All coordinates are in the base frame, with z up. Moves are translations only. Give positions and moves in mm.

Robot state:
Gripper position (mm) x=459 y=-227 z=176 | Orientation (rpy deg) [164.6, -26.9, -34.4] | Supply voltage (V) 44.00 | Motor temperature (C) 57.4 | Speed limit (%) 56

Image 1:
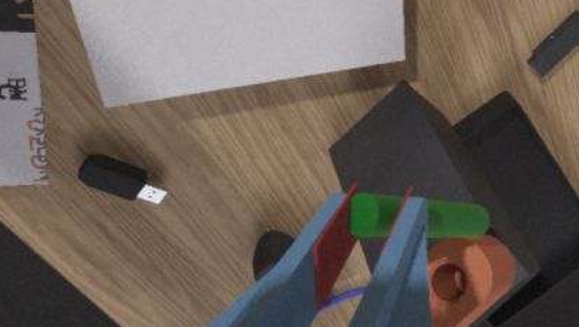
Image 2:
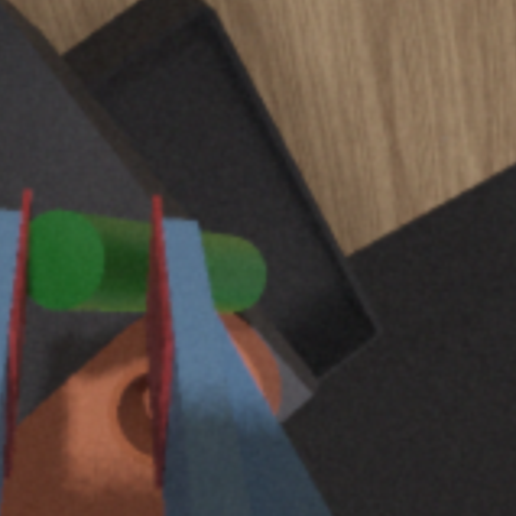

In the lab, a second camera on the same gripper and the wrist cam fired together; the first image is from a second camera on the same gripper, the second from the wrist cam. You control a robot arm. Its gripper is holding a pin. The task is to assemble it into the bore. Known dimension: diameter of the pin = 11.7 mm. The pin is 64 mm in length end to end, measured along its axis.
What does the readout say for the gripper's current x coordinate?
459
